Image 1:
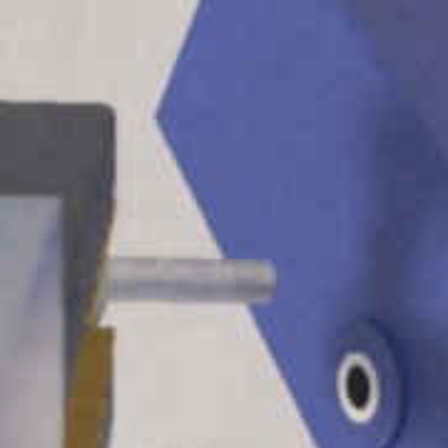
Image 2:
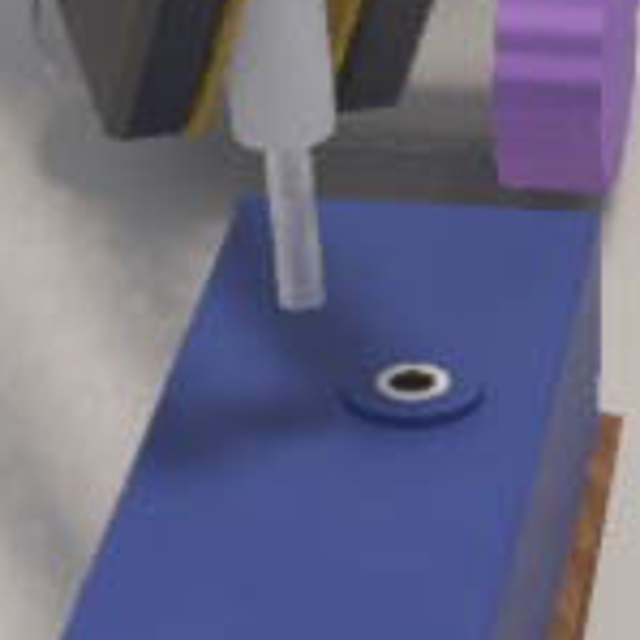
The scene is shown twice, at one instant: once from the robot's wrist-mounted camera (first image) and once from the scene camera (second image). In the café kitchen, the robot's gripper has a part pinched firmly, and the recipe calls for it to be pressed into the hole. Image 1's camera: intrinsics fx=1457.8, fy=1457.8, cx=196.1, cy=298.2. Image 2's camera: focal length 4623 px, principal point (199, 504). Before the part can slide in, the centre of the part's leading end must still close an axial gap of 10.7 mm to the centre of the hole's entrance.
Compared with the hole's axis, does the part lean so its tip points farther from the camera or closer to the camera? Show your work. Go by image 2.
If it were straight, the part would be seen about 62° from end-on
It's seen about 61° from end-on
Its tail end leans 62 - 61 = 1° closer to the camera, so its tip points farther from the camera
Answer: farther
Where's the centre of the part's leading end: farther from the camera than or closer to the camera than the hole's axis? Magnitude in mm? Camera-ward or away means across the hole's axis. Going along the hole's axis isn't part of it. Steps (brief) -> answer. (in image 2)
Image 2: tip at (302, 305), hole at (412, 381)
Image 1: tip at (269, 281), hole at (358, 387)
Let g be the gap along the axis, d the offset away from image 2's camera, and s the offset to the right in image 2
s ≈ -9.8 mm
In image 2 it looks 7.0 mm out along the axis: 0.88 g + 0.48 d + 0.01 s = 7.0
In image 1 it looks 6.9 mm out along the axis: 0.83 g - 0.39 d + 0.39 s = 6.9
Solving: g = 10.7 mm, d = -4.8 mm
Answer: closer, 4.8 mm
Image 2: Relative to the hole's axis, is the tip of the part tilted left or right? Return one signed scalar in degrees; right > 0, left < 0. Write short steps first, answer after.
Tip at (302, 305)
20 mm back along its center line: (282, 107)
If it were straight, that would be at (297, 103)
The difference has a component of 14.9 px left
At about 11.39 px/mm, that's 14.9 / 11.39 = 1.3 mm
Its tail end leans asin(1.3 / 20) = 4° that way, so its tip points right
Answer: 4
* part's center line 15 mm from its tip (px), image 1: (120, 279)
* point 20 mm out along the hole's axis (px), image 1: (171, 406)
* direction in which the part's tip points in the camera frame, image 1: [0.88, 0.01, 0.48]
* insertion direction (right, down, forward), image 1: [0.88, -0.06, 0.46]
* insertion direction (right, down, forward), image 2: [0.04, 0.87, 0.50]
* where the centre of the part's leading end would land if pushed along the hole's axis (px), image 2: (305, 409)
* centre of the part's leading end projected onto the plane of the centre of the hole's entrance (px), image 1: (366, 275)
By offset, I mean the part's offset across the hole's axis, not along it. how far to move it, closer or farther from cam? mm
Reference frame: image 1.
farther, 3.1 mm
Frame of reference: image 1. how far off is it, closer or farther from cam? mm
closer, 3.1 mm
